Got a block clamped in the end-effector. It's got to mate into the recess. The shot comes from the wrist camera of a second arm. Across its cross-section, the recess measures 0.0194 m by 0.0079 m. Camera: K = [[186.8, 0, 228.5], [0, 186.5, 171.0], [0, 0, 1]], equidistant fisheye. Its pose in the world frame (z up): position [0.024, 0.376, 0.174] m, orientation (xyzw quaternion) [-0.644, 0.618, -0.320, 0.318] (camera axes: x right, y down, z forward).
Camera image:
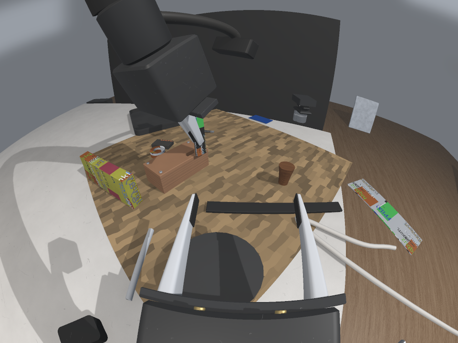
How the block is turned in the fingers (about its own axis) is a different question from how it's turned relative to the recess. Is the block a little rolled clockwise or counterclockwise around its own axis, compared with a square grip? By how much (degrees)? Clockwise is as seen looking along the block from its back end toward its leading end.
Unclear from this view: probably between 17 deg clockwise and 23 deg counterclockwise. I'd look again from closer, or from another side.

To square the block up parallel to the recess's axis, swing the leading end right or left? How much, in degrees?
2 deg left

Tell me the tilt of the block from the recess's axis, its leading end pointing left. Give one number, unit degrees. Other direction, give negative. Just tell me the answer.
-2

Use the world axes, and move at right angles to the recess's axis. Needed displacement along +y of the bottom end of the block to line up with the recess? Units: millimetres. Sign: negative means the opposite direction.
16.3

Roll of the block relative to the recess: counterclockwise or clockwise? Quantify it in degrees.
Can't tell exactly from this view: probably between 34 deg clockwise and 5 deg counterclockwise. I'd look again from closer, or from another side.

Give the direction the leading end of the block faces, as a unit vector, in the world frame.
[-0.14, -0.07, -0.99]

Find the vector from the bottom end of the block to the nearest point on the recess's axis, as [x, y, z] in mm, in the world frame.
[5.9, 16.3, 0.0]

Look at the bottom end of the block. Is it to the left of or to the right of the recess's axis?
Right

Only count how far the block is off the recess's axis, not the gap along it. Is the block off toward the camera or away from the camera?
toward the camera

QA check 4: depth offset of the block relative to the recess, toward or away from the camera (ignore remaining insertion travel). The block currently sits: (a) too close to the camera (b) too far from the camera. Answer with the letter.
a
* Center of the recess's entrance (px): [190, 152]
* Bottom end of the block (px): [201, 154]
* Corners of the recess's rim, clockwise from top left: [184, 154], [193, 149], [197, 150], [187, 156]
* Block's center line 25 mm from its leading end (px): [199, 137]
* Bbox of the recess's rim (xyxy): [184, 149, 197, 156]
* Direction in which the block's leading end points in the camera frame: [0.05, 0.88, 0.47]
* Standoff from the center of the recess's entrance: 0.9 mm
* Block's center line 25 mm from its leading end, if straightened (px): [200, 138]
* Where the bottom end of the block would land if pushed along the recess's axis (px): [201, 155]
